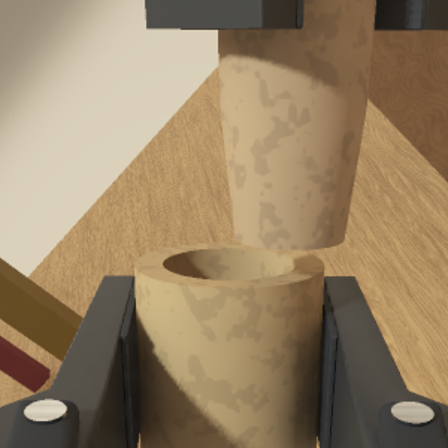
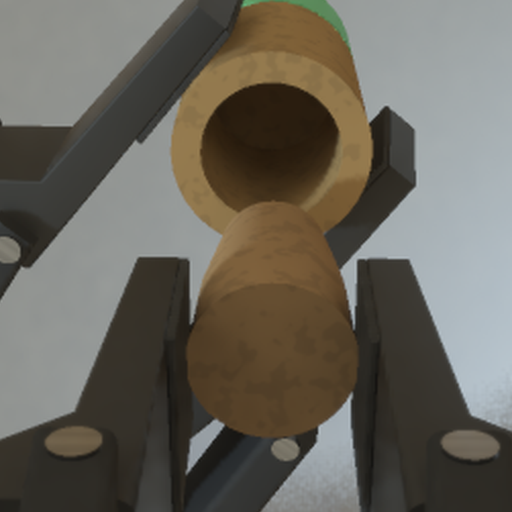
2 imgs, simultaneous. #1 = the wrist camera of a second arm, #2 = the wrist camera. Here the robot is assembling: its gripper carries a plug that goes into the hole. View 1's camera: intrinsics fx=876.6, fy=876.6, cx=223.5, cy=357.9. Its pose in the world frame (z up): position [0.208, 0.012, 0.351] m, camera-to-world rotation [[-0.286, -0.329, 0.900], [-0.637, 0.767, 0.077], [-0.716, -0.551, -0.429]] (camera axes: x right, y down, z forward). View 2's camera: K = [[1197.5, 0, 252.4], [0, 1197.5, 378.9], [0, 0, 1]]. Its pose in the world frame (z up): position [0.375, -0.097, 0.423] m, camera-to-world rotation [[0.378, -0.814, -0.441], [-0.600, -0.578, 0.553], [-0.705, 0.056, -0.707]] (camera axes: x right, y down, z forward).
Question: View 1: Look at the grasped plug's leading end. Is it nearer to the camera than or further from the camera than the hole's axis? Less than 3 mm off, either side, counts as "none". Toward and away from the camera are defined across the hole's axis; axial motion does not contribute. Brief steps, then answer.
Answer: View 1: tip at (289, 238), hole at (229, 263)
View 2: tip at (273, 251), hole at (271, 153)
Let g be the gap along the axis, d the offset away from view 1's camera, and s the offset to the right in view 1
s ≈ 8.3 mm
In view 1 it looks 3.4 mm out along the axis: 0.97 g + 0.24 d - 0.01 s = 3.4
In view 2 it looks 13.3 mm out along the axis: 0.3 g - 0.72 d + 0.62 s = 13.3
Solving: g = 5.8 mm, d = -8.9 mm
Answer: nearer
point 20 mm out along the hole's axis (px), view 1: (230, 122)
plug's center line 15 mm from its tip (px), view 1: (292, 122)
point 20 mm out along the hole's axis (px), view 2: (270, 202)
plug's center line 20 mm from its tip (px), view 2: (272, 313)
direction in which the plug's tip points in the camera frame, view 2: [0.02, -0.47, 0.88]
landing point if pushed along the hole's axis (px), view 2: (273, 236)
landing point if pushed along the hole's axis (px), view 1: (288, 279)
